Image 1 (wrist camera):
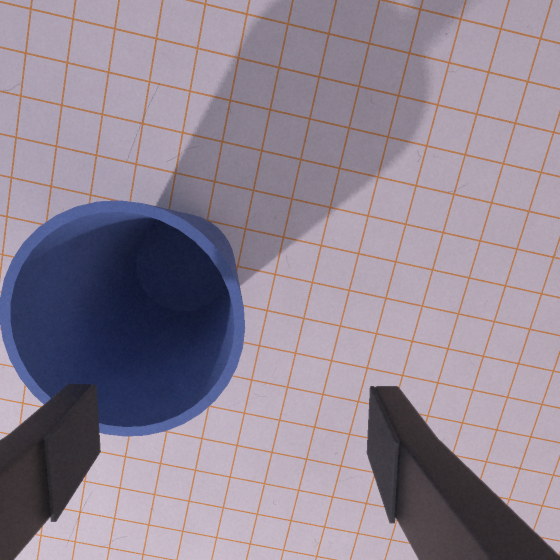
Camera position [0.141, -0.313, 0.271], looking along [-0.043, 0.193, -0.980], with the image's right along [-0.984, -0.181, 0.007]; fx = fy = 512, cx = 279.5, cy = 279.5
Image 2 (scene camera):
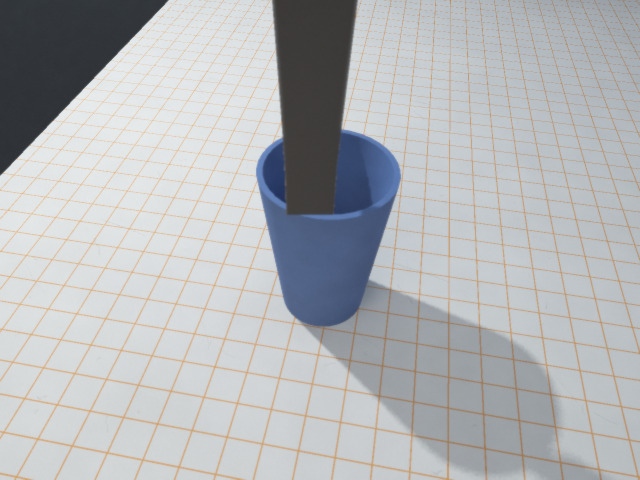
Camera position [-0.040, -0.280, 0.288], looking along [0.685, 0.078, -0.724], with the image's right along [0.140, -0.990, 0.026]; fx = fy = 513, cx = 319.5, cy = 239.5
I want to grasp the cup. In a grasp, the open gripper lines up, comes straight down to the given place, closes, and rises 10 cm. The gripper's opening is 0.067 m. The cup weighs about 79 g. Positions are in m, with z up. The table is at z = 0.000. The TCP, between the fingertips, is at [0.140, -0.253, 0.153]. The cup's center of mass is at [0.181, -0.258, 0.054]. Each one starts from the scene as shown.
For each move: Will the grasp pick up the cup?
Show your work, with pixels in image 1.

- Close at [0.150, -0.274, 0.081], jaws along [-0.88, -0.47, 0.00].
Open fingertips: [149, 302] and [317, 250]
Their height above the table: 0.081 m
Way in: clear.
The fingers overlap it by 0.030 m from their tips.
Width at the pads: 0.007 m
Once gripped, the pads press on it about 10° from head-on.
Weight: about 79 g
Center of mass: [161, 286], 0.036 m horizontally from the middle of where it's gripped
The pads can hold that.
Answer: Yes.

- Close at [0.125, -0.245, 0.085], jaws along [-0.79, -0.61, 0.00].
Open fingertips: [207, 401] and [362, 325]
Their height above the table: 0.085 m
Way in: a finger hits the cup at [188, 420].
Answer: No.

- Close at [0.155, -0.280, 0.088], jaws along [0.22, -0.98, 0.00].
Open fingertips: [215, 167] and [227, 349]
Their height above the table: 0.088 m
Way in: a finger hits the cup at [232, 374].
Answer: No.
